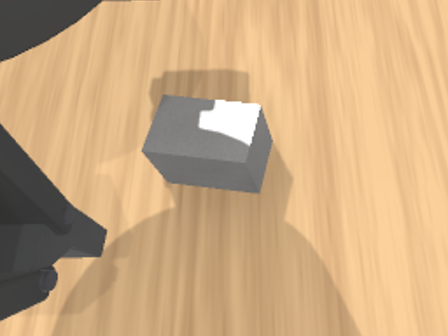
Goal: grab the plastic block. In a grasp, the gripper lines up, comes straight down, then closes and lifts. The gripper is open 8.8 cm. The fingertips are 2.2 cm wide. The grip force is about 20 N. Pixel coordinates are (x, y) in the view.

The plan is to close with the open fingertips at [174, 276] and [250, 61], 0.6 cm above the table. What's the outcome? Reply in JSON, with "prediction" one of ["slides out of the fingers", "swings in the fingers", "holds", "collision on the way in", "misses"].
{"prediction": "holds"}
